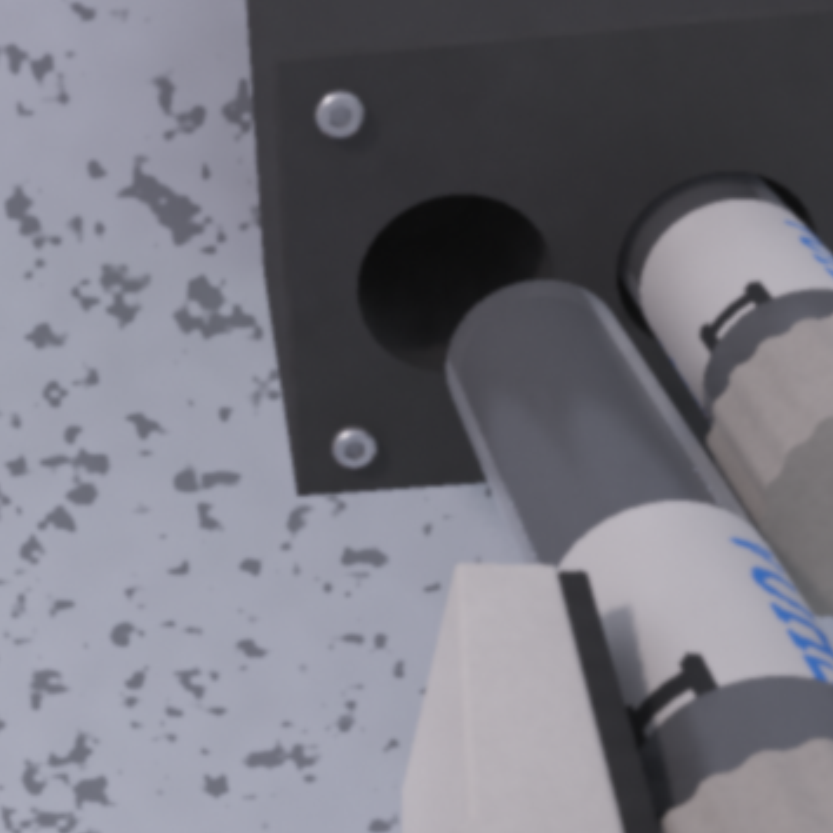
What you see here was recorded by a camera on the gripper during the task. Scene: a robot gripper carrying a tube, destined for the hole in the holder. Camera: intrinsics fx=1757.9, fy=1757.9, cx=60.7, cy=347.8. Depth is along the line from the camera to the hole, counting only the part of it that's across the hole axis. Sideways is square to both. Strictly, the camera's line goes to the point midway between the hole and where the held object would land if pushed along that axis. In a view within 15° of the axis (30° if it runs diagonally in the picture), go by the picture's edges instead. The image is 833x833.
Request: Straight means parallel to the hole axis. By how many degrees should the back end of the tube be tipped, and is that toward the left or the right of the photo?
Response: 2°, toward the left.

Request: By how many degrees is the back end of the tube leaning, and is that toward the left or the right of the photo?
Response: 2°, toward the right.

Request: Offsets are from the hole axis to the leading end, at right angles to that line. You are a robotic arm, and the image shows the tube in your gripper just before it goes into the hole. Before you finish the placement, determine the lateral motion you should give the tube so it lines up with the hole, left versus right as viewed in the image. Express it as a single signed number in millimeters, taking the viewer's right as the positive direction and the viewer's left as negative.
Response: -3.6 mm

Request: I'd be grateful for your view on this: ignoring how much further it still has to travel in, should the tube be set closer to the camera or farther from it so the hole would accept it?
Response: closer

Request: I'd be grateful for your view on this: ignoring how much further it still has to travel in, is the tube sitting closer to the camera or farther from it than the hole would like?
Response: farther

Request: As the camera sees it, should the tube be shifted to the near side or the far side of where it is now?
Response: the near side
